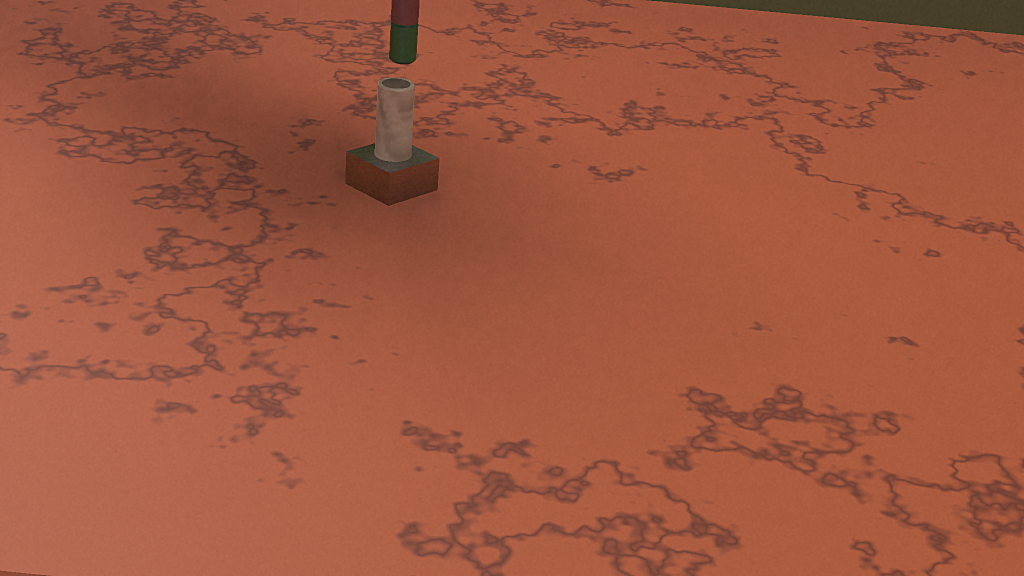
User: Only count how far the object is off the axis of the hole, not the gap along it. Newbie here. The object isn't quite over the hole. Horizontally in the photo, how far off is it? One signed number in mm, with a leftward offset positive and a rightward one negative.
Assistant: -1.8 mm
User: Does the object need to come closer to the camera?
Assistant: No.
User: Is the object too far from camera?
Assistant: No
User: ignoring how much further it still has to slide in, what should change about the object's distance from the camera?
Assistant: make it farther
